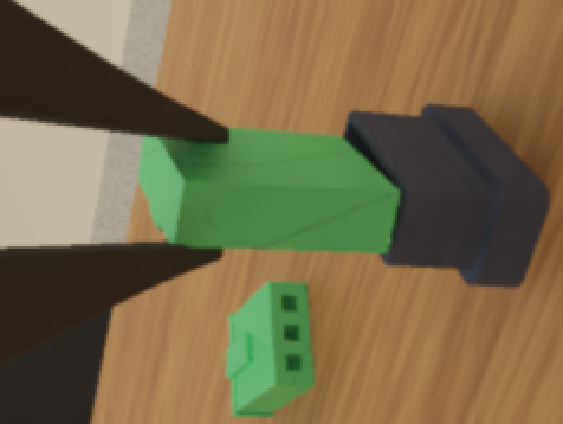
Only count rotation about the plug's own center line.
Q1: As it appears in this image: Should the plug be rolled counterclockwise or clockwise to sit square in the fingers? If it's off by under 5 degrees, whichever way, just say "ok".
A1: counterclockwise
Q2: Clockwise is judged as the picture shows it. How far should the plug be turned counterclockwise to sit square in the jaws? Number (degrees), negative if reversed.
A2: 22
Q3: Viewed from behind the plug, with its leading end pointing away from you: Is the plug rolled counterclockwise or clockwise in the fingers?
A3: clockwise
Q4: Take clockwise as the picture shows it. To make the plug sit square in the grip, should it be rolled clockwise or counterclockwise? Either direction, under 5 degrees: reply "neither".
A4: counterclockwise
